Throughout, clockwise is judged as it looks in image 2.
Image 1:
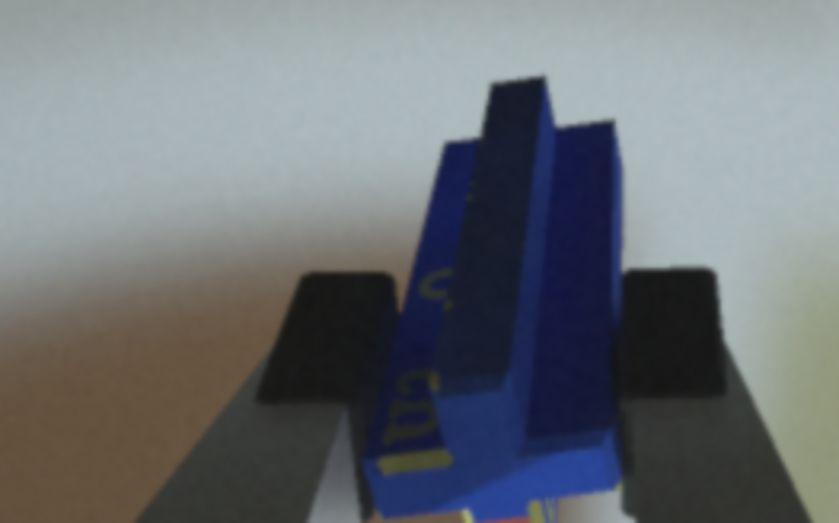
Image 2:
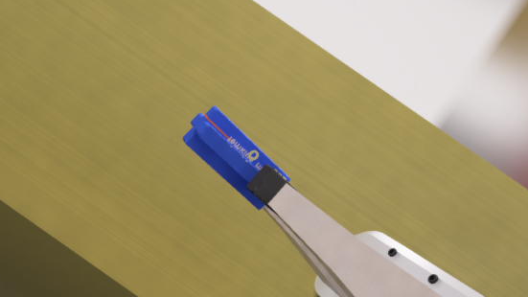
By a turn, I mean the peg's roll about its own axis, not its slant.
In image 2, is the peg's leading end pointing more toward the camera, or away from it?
Toward
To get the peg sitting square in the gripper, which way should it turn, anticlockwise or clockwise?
Anticlockwise
